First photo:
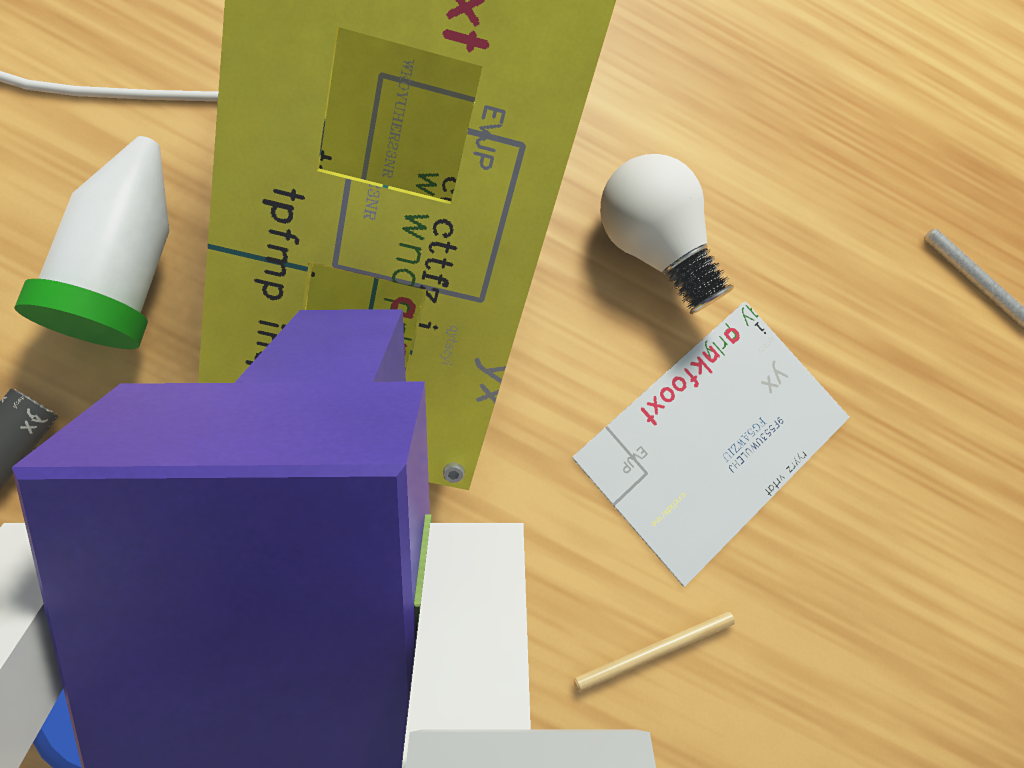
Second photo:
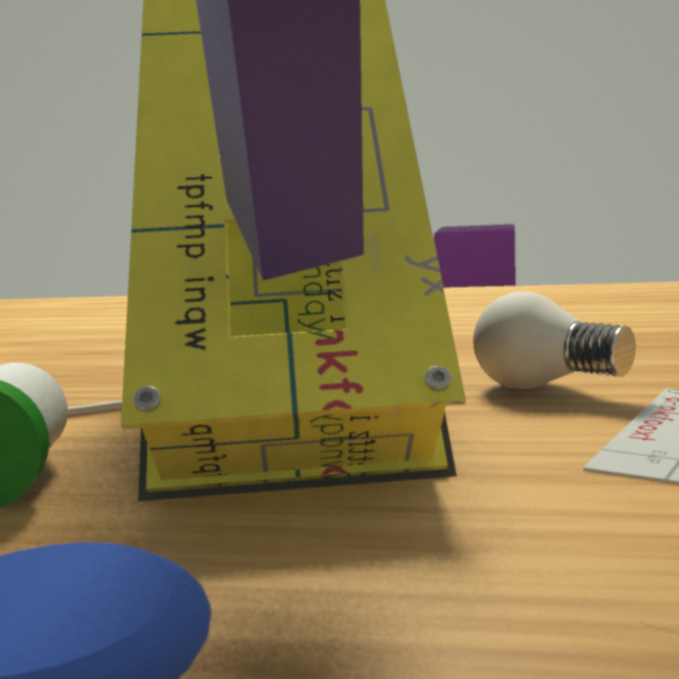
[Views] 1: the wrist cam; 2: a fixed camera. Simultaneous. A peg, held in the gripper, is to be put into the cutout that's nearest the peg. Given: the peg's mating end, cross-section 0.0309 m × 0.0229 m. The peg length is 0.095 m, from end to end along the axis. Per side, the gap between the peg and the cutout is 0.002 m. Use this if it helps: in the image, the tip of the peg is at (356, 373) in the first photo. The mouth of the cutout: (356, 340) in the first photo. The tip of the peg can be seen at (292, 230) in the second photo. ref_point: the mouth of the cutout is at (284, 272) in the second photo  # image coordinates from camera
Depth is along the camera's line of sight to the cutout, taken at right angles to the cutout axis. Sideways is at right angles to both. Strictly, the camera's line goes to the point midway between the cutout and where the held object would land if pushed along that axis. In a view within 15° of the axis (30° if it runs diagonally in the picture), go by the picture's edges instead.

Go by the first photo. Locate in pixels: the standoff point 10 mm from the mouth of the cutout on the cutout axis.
(349, 360)
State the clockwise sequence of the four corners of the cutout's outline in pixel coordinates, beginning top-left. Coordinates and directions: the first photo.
(311, 264), (423, 290), (396, 409), (293, 387)
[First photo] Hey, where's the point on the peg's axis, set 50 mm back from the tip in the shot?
(310, 468)
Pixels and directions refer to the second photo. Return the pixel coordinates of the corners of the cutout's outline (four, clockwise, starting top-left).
(227, 221), (333, 215), (346, 327), (230, 335)
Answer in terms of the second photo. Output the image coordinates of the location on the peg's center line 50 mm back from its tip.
(273, 16)
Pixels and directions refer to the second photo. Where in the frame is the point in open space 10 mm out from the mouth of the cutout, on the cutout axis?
(283, 245)
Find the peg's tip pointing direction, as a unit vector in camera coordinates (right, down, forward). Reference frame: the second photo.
[0.03, 0.70, 0.71]
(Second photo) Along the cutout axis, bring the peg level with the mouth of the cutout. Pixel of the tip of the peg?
(294, 271)
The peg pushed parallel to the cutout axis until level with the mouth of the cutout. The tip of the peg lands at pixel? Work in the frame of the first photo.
(366, 342)
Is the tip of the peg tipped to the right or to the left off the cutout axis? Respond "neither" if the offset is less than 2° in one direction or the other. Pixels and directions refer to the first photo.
Right
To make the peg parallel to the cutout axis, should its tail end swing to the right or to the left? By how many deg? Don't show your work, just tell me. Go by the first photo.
Right, 3°
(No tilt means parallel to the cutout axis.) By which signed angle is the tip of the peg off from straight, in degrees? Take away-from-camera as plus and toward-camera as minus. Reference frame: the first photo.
+11°
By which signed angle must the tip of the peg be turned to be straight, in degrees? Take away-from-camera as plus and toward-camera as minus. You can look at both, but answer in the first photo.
-11°
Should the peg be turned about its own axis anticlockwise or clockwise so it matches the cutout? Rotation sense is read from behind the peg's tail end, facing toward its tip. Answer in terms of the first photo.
Clockwise
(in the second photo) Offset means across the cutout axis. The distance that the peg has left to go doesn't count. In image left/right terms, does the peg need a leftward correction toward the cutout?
Yes
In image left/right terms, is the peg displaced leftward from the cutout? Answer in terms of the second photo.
No
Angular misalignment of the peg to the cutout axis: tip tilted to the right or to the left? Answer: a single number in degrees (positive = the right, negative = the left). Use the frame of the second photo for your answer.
2
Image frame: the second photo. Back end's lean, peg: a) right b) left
b
